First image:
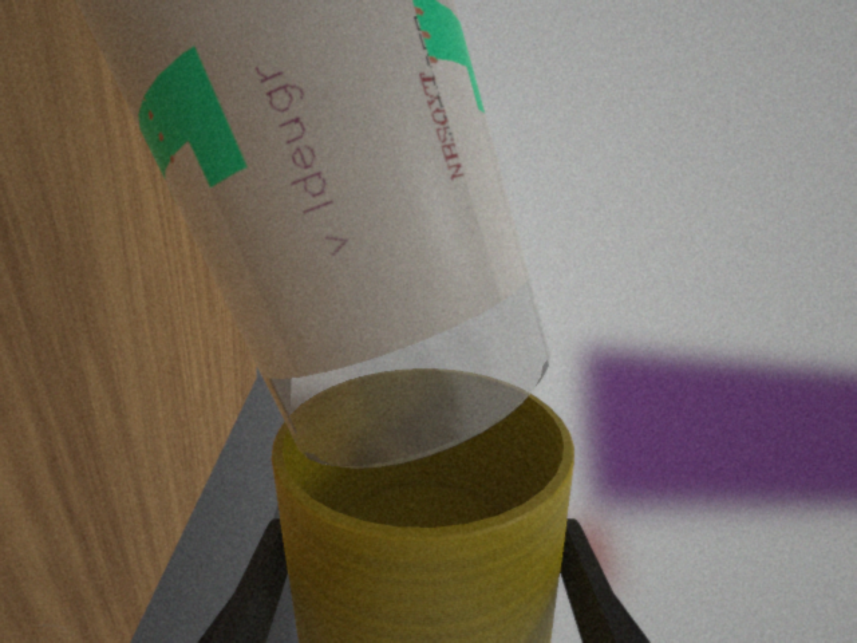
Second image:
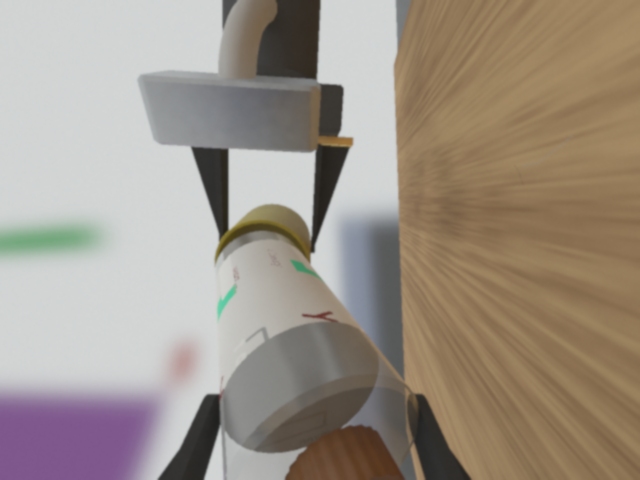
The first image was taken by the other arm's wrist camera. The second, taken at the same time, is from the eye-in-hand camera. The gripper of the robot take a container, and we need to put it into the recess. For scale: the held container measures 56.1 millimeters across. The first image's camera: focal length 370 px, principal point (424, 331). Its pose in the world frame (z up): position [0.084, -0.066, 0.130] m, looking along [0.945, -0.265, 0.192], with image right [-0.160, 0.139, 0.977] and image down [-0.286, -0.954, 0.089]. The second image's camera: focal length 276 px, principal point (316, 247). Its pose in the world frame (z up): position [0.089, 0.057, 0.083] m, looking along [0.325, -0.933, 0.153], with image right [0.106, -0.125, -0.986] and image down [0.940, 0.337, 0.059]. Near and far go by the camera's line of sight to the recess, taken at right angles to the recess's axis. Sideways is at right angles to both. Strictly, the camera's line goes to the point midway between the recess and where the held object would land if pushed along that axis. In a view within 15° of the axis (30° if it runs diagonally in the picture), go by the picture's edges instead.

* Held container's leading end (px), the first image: (422, 388)
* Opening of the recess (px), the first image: (423, 422)
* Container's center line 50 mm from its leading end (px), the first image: (335, 156)
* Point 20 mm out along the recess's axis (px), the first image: (422, 339)
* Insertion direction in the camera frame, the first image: [0.01, 0.96, 0.29]
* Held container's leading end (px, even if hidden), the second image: (260, 271)
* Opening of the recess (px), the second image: (262, 266)
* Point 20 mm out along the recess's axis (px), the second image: (257, 279)
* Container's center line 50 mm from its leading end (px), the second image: (277, 315)
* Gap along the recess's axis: 8.6 mm
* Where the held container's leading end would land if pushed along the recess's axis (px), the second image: (262, 266)
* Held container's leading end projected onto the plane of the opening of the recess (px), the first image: (423, 422)
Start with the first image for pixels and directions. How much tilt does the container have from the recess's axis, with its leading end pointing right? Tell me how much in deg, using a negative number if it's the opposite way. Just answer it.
19
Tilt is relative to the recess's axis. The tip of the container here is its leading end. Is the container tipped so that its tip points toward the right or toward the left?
Its tip points toward the right.
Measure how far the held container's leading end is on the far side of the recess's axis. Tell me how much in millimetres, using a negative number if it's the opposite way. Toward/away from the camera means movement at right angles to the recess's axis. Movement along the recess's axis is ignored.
-0.2
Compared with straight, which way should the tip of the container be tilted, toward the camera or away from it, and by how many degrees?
Away from the camera, 2°
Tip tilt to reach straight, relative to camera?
2° away from the camera.
